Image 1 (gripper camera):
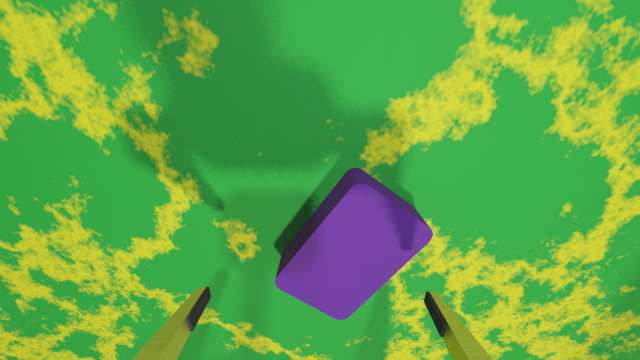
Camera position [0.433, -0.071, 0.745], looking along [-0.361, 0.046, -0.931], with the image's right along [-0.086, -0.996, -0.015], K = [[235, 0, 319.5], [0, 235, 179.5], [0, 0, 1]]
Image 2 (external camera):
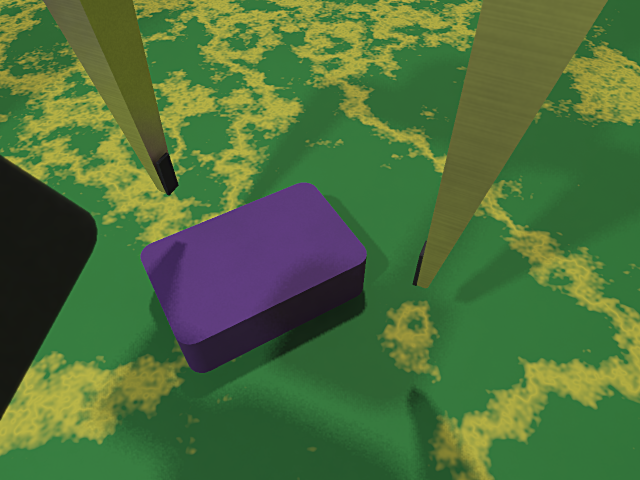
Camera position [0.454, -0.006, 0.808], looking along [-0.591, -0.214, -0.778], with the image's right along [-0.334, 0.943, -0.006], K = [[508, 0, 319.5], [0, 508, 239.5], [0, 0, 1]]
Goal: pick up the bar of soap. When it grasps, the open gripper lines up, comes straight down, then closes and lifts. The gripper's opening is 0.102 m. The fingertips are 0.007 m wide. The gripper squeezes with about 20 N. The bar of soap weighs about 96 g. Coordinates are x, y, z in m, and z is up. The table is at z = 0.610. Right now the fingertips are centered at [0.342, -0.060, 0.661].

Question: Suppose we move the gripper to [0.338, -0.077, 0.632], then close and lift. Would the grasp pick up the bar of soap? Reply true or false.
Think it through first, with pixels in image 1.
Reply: Open fingertips: [261, 256] and [433, 259]
Their height above the table: 0.022 m
Way in: clear.
The fingers overlap it by 0.003 m from their tips.
Width at the pads: 0.071 m
Once gripped, the pads press on it about 30° from head-on.
Weight: about 96 g
Center of mass: [347, 246], 0.001 m horizontally from the middle of where it's gripped
The pads can hold that.
Answer: true

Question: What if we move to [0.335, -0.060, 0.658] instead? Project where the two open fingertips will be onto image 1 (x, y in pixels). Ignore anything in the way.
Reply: [217, 298] and [421, 302]
